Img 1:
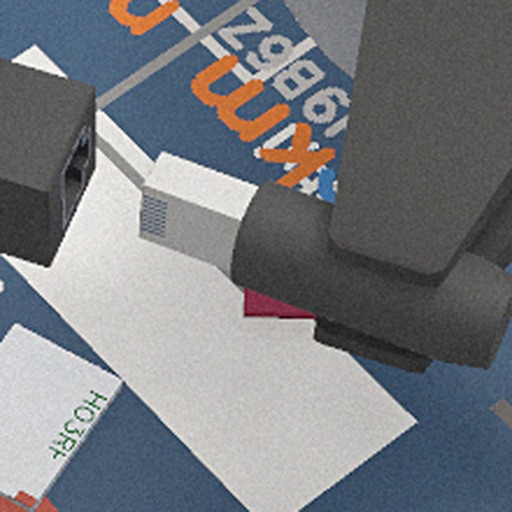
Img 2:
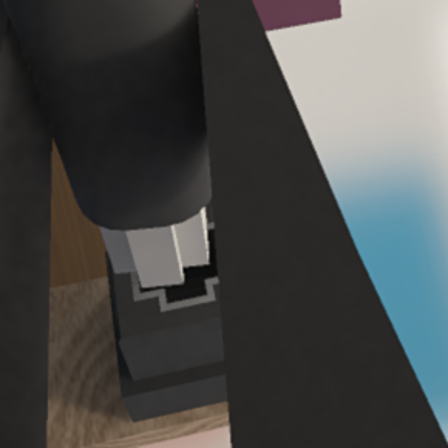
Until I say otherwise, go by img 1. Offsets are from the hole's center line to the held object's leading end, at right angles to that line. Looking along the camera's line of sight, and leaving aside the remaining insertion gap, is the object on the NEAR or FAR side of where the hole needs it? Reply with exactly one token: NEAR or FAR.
FAR
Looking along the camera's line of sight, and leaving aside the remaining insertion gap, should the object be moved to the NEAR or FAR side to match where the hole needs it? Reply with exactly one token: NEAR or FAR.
NEAR
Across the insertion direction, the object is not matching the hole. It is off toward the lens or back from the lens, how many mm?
Back from the lens, 3 mm.
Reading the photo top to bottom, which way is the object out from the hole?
Toward the top
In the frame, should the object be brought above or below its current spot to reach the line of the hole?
Below
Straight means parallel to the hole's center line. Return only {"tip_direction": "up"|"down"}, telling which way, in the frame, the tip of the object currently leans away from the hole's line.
{"tip_direction": "up"}
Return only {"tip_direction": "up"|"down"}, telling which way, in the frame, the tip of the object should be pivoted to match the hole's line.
{"tip_direction": "down"}
